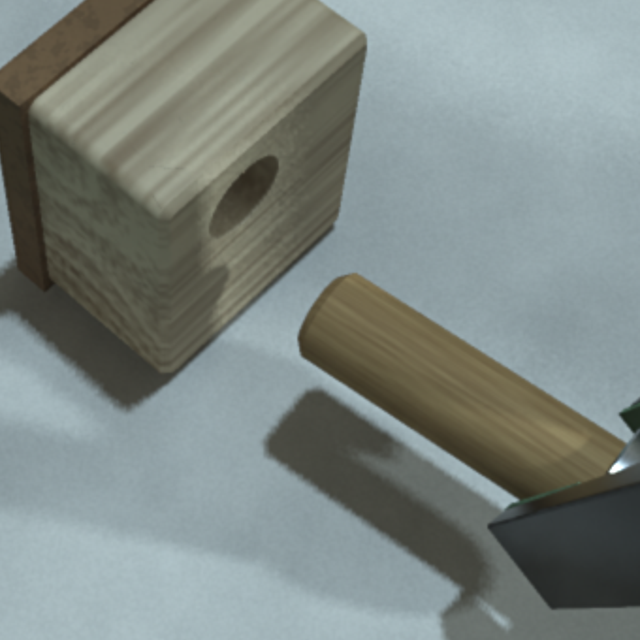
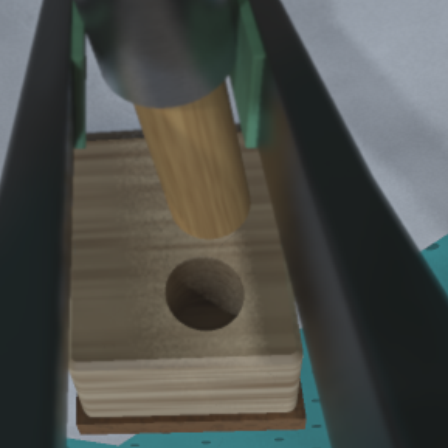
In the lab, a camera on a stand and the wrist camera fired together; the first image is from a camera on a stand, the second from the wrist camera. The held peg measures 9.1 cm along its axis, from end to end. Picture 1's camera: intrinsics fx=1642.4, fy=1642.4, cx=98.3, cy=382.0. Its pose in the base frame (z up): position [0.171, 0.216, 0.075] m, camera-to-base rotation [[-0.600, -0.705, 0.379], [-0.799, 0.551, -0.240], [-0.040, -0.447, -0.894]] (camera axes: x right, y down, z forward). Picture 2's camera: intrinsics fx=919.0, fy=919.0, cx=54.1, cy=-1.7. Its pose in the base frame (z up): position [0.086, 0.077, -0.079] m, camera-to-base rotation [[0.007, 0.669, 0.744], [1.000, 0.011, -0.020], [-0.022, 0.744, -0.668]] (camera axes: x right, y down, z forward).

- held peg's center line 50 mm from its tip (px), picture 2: (173, 72)
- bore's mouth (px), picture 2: (204, 292)
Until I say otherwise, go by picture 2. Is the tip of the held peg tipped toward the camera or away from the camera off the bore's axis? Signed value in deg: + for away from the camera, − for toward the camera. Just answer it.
1
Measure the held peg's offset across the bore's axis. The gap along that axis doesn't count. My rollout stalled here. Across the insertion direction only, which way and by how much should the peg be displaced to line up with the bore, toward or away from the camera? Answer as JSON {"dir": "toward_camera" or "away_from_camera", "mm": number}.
{"dir": "toward_camera", "mm": 10.1}
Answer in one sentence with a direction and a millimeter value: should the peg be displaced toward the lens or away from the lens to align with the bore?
It should be displaced 10.1 mm toward the lens.
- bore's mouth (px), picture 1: (244, 197)
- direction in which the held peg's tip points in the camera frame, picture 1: [-0.78, -0.54, 0.31]
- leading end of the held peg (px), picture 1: (320, 309)
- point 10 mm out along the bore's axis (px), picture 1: (286, 230)
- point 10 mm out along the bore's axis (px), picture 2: (203, 273)
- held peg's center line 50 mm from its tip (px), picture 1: (565, 467)
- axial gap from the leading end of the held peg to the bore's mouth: 21.6 mm
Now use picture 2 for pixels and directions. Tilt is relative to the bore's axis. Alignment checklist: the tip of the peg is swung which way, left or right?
right
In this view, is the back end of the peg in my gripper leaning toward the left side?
Yes
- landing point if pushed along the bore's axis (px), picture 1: (231, 237)
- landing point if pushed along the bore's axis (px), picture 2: (213, 251)
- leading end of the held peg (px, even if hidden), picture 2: (210, 206)
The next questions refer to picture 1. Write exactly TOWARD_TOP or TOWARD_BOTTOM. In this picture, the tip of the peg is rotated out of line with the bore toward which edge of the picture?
TOWARD_BOTTOM
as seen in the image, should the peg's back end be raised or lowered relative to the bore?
it should be lowered.
